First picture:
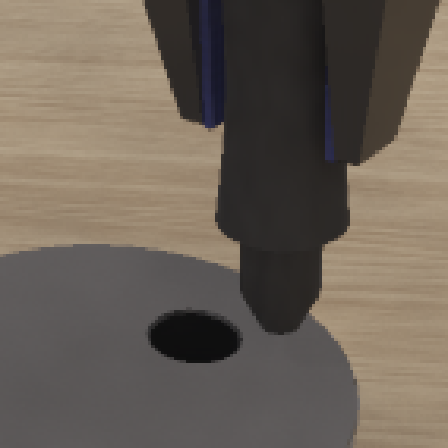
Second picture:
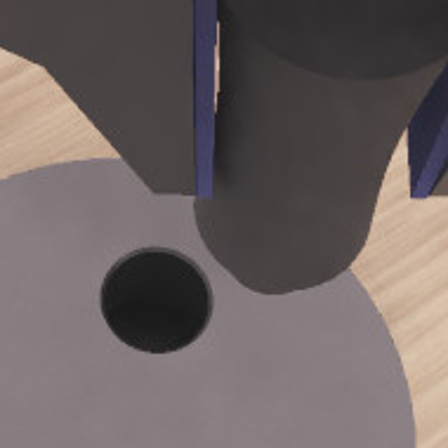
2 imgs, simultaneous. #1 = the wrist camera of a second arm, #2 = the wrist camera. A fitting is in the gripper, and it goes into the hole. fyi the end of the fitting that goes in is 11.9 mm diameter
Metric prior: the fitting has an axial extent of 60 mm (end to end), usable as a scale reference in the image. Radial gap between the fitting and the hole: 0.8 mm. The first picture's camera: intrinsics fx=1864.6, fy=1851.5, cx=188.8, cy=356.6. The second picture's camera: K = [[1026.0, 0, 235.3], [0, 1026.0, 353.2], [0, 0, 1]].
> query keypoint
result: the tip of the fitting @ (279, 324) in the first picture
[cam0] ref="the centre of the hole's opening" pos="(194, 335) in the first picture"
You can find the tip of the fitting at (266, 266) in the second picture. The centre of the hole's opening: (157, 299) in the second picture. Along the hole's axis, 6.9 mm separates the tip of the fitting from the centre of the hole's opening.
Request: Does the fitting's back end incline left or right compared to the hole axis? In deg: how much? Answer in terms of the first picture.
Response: left, 4 deg

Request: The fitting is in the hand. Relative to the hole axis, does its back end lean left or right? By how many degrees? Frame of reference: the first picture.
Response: left, 4 deg

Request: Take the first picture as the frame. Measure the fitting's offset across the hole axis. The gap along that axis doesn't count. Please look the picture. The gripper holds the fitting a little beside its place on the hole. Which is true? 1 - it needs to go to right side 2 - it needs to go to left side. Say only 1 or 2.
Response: 2

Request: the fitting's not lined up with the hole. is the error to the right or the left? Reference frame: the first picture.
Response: to the right

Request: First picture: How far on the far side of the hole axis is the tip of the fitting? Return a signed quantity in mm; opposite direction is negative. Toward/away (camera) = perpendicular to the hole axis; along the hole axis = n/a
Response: -5

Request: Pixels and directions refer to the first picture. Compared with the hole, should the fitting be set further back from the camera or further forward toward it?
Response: Further back

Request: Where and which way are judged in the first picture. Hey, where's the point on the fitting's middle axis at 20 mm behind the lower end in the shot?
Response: (282, 206)

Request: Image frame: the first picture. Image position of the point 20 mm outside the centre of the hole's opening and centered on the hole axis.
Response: (204, 224)

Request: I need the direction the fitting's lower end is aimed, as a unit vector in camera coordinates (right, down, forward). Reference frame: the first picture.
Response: [0.00, 0.84, 0.55]

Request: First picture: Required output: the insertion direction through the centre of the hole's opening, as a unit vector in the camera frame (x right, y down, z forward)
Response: [-0.07, 0.81, 0.58]

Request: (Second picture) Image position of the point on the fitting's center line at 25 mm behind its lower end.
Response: (291, 177)

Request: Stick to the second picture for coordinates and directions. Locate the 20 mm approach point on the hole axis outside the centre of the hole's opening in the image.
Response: (172, 238)

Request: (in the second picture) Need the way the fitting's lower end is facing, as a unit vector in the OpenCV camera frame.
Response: [-0.07, 0.28, 0.96]

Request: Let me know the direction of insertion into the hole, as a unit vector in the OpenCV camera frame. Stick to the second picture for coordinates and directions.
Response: [-0.15, 0.28, 0.95]

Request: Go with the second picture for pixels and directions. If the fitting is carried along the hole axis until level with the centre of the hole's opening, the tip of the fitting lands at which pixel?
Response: (257, 285)

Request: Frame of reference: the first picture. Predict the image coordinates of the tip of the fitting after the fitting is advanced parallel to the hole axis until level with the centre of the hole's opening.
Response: (275, 361)

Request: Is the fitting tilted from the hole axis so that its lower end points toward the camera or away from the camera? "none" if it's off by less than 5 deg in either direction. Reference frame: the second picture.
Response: none

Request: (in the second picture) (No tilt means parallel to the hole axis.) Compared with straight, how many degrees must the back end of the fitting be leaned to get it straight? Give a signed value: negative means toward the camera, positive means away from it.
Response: +2°

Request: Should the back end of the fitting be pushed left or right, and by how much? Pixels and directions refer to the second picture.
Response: Right, 4°

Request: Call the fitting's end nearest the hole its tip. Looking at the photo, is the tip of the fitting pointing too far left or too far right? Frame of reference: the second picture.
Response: It's pointing too far right.
